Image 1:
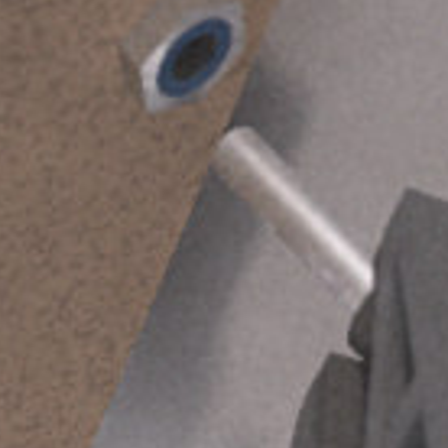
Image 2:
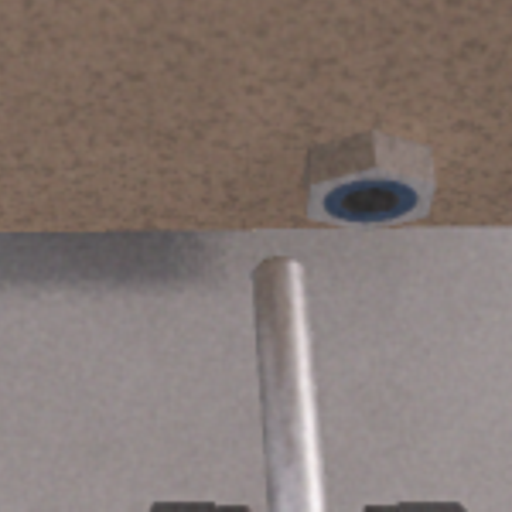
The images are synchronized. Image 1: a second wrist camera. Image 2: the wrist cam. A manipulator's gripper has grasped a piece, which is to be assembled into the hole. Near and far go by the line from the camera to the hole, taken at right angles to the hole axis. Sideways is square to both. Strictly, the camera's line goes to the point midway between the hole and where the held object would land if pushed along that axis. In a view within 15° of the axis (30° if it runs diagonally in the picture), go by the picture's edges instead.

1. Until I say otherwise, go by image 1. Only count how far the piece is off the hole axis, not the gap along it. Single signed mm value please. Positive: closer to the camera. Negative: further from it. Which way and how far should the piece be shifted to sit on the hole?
7.5
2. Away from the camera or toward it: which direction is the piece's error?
Away from the camera.
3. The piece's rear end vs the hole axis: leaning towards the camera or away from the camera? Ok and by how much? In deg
towards, 2°
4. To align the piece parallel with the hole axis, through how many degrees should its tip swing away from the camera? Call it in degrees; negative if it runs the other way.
-2
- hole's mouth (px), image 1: (194, 57)
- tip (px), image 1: (228, 144)
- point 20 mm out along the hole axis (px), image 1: (376, 238)
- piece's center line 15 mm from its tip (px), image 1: (357, 276)
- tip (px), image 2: (277, 264)
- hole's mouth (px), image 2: (370, 201)
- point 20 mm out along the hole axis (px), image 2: (400, 500)
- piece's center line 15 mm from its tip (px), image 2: (295, 483)
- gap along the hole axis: 2.8 mm
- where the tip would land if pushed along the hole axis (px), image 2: (275, 228)
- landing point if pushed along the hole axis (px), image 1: (206, 121)
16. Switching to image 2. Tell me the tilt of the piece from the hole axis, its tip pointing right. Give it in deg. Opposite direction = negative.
-1
